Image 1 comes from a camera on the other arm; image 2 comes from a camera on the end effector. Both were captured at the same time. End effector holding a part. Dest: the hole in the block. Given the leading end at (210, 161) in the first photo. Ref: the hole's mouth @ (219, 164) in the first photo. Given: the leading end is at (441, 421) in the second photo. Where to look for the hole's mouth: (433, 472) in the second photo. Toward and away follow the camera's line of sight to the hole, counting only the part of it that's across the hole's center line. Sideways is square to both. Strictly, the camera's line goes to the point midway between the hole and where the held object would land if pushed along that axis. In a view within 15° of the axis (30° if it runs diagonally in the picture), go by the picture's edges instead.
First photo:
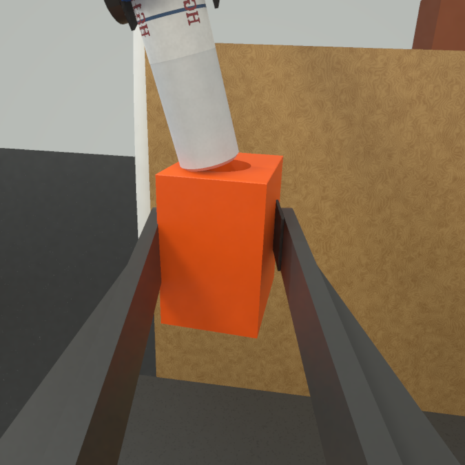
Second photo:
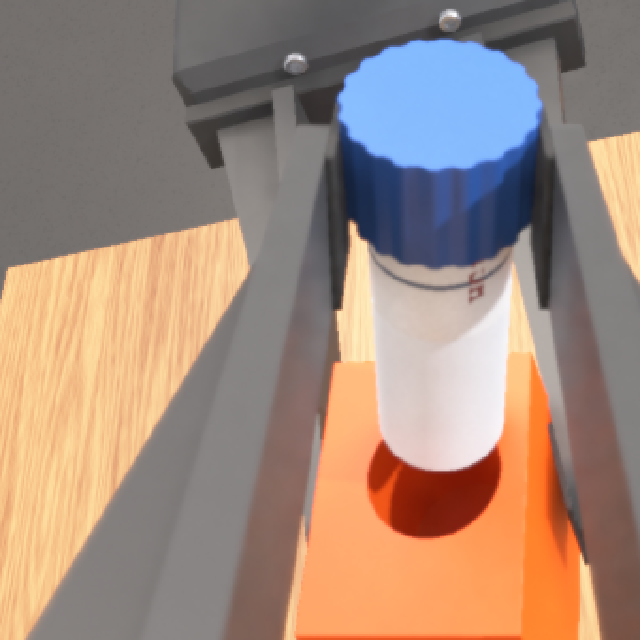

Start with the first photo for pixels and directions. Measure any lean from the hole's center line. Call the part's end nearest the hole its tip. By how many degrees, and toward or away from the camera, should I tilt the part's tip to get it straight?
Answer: 5 degrees, toward the camera.
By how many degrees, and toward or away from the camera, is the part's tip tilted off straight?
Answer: 5 degrees, away from the camera.
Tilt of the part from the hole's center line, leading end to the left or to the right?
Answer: right
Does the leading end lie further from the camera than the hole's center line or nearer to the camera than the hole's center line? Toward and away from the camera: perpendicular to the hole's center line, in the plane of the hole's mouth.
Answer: nearer
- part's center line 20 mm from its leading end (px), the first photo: (191, 90)
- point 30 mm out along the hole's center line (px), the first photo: (221, 57)
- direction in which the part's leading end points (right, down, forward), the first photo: [0.22, 0.87, 0.44]
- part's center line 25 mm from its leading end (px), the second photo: (440, 305)
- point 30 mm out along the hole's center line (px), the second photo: (371, 366)
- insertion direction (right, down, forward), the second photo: [0.24, 0.59, 0.77]
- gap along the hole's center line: 2.3 mm
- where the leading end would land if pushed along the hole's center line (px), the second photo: (445, 428)
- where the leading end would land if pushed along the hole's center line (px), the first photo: (210, 168)
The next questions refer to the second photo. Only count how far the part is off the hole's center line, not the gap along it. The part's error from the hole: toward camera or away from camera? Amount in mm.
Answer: Away from camera, 5.0 mm.
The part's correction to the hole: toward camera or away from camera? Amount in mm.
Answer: Toward camera, 5.0 mm.
